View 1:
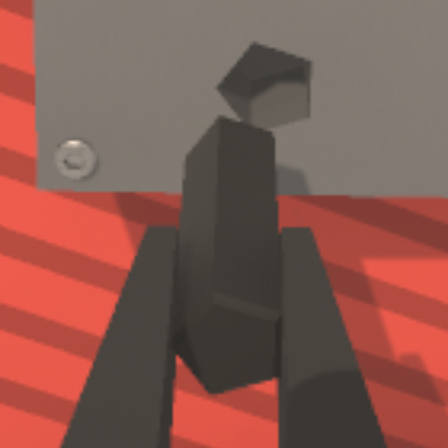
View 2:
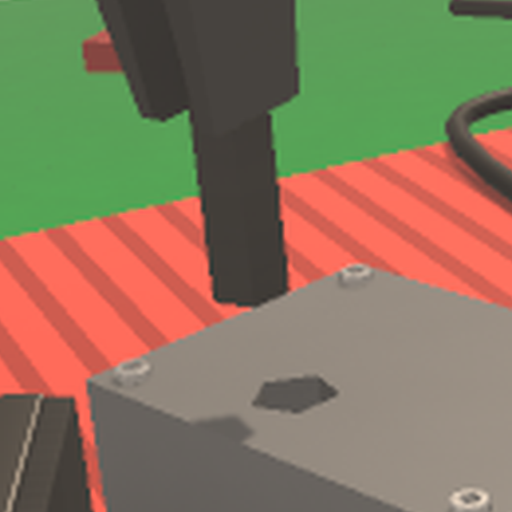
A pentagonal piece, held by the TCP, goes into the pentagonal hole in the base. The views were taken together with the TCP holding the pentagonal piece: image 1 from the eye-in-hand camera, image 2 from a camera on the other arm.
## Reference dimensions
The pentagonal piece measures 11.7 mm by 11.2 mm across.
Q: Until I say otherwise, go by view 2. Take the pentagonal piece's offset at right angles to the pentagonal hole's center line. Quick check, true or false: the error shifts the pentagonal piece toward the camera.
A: False

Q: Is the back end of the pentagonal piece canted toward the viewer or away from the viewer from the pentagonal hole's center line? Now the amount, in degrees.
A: 0 degrees

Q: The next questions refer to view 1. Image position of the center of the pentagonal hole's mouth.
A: (268, 88)

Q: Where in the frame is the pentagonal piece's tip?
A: (234, 155)

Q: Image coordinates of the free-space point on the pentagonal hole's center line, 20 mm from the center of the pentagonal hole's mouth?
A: (271, 152)

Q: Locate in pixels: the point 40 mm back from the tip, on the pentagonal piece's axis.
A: (231, 331)

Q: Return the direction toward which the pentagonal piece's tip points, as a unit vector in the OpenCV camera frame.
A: [-0.01, -0.28, 0.96]

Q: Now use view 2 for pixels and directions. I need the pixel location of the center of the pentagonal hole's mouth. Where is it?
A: (294, 394)

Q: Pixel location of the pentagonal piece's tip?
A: (251, 295)

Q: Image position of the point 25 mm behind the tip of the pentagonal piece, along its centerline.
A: (232, 138)

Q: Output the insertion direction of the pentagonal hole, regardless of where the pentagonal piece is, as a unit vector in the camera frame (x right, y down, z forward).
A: [0.08, 0.92, 0.38]

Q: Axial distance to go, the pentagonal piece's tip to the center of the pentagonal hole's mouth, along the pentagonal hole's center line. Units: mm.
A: 16.1 mm

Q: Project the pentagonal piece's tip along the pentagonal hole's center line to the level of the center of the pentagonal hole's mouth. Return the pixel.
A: (262, 392)

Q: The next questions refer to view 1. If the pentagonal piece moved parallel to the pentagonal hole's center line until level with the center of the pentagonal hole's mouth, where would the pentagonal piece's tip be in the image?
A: (234, 104)
